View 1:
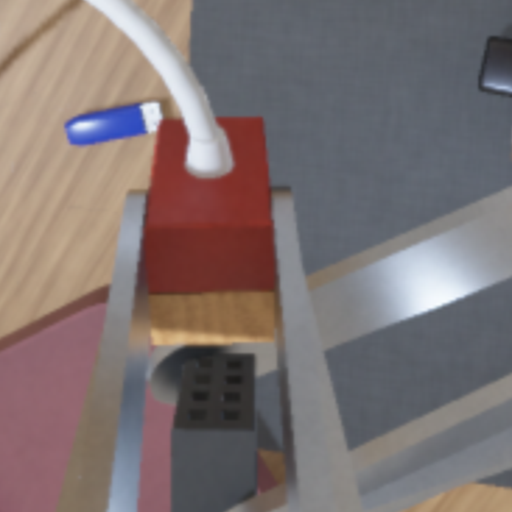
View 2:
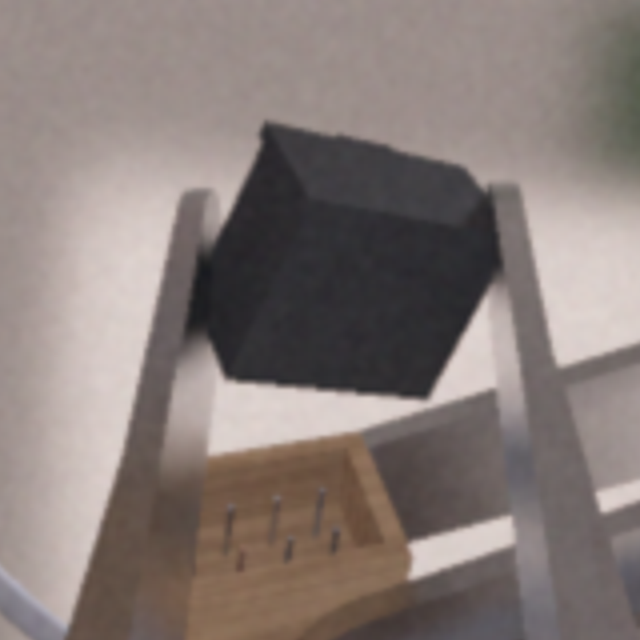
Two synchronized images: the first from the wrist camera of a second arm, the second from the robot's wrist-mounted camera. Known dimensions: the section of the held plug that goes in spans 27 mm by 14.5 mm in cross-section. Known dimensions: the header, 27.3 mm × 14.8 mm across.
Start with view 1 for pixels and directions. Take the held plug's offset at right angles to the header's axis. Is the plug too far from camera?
No

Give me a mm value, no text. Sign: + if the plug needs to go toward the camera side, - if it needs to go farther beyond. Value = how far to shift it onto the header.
-3.1

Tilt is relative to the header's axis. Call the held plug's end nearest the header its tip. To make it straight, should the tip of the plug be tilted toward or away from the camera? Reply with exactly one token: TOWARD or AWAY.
TOWARD

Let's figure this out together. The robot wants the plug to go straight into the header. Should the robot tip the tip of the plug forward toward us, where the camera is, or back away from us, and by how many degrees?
Forward toward us, 19 degrees.
